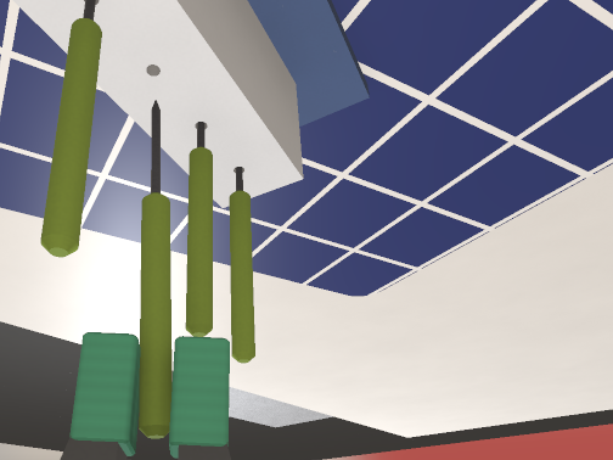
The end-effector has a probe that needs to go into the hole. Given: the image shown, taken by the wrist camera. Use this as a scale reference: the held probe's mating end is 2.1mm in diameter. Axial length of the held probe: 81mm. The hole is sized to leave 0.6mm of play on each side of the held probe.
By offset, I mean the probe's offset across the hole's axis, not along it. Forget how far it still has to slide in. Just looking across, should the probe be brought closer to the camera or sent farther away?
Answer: closer
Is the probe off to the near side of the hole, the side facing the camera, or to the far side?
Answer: far
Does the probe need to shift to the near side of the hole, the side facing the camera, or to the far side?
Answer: near
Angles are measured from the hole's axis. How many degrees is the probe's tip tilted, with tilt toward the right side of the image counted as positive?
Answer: -2°
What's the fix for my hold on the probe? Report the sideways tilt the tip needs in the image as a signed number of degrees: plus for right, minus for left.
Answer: 2°
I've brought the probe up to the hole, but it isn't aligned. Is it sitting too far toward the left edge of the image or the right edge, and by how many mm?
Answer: The right edge, 1.0 mm
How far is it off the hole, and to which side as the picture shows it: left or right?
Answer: 1.0 mm to the right
